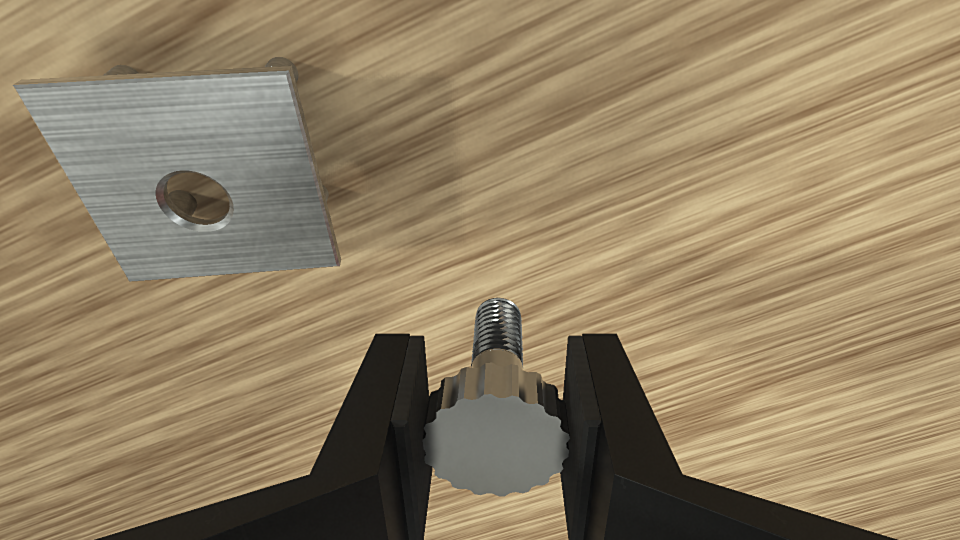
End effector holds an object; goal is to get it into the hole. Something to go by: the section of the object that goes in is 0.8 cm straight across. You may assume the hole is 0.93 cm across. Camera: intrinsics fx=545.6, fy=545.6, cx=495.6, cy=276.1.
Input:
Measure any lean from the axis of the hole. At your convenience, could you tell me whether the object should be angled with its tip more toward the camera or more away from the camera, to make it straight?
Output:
Toward
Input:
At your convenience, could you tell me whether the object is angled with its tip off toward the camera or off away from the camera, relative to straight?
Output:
Away
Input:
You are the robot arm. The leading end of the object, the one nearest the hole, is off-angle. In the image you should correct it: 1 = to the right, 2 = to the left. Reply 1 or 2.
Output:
2
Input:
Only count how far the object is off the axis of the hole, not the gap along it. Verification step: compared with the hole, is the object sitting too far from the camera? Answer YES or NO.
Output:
YES
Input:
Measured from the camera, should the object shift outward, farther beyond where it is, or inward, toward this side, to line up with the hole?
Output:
Inward
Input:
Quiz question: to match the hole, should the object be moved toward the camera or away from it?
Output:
Toward it
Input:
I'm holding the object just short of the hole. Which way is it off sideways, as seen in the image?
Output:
Right.
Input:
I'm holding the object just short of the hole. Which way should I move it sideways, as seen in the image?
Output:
Left.
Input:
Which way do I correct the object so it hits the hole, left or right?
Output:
left
